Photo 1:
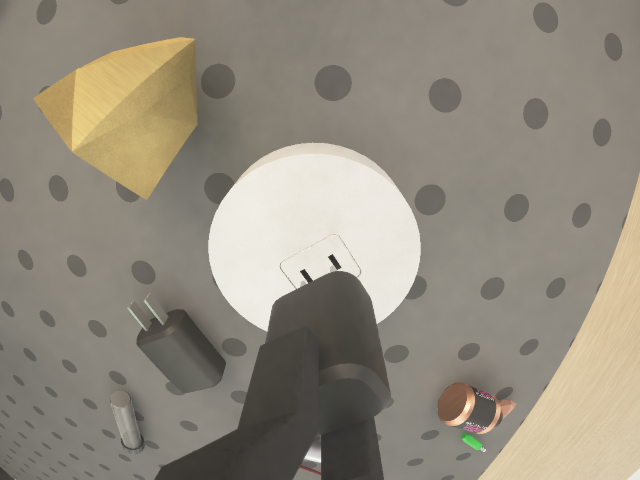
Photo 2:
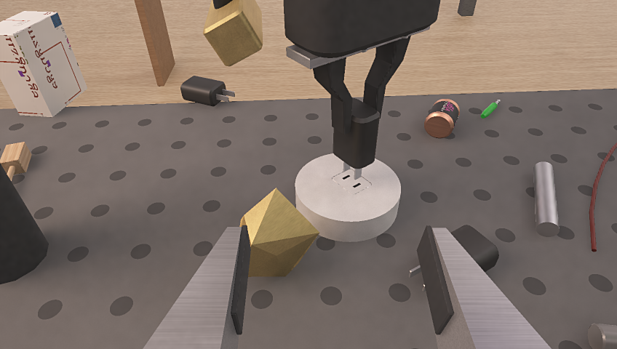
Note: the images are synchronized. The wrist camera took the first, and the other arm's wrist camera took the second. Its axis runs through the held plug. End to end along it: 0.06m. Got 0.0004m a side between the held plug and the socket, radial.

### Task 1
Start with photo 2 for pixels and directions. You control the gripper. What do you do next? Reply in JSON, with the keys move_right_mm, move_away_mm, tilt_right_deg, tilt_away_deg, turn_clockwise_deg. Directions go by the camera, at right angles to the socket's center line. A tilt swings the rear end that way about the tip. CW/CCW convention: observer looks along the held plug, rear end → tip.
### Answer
{"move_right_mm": 0.0, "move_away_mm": -0.2, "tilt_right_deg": 0, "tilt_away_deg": 0, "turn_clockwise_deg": 0}
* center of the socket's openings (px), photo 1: (320, 269)
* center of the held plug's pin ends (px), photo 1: (321, 279)
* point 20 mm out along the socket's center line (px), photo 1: (320, 299)
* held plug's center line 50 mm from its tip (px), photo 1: (321, 382)
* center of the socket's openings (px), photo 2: (351, 181)
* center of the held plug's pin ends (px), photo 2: (352, 174)
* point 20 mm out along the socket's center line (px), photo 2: (353, 161)
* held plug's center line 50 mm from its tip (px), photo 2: (356, 119)
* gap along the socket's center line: 0.0070 m
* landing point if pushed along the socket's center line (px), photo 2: (351, 181)
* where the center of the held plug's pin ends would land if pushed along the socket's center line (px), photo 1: (321, 269)
